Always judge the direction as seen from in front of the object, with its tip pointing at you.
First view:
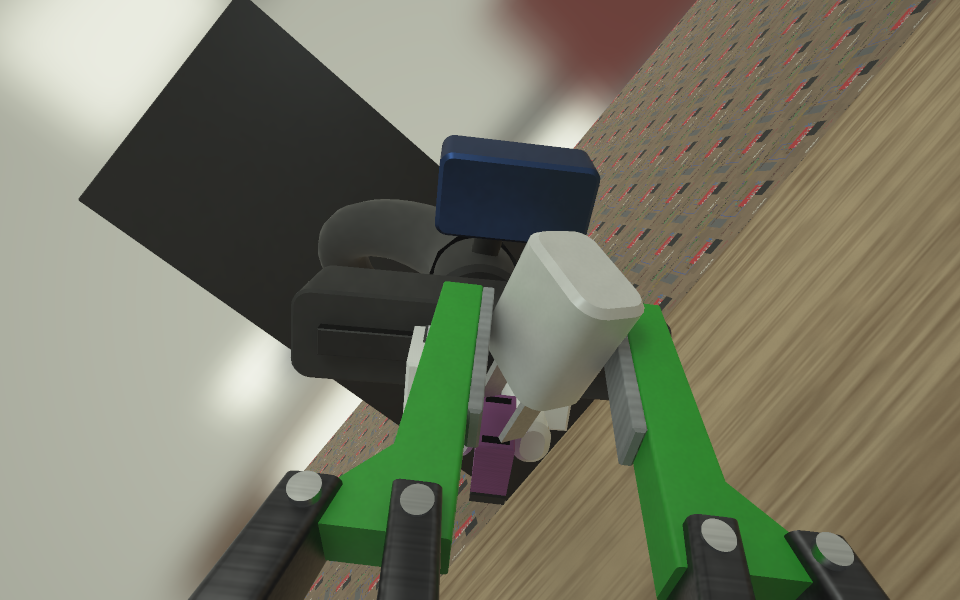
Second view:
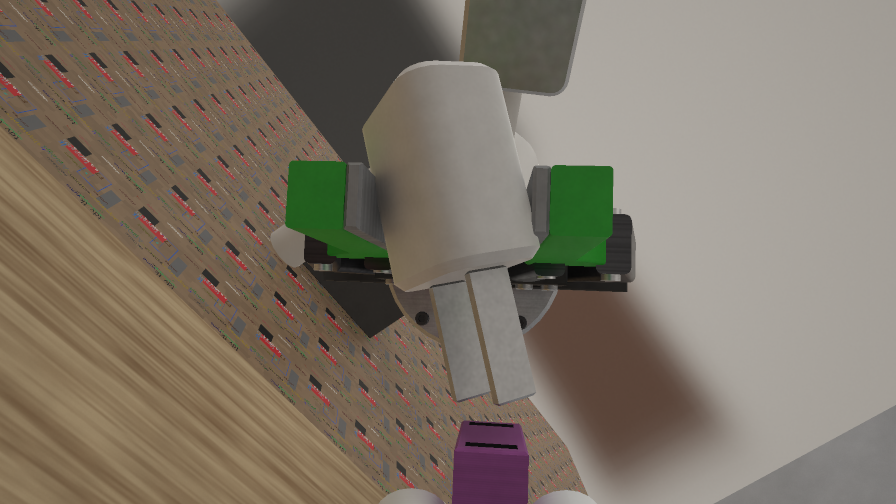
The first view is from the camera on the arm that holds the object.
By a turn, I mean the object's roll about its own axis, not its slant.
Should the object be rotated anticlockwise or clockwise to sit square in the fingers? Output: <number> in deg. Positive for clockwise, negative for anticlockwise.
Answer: -30.9
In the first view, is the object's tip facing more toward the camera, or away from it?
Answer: away
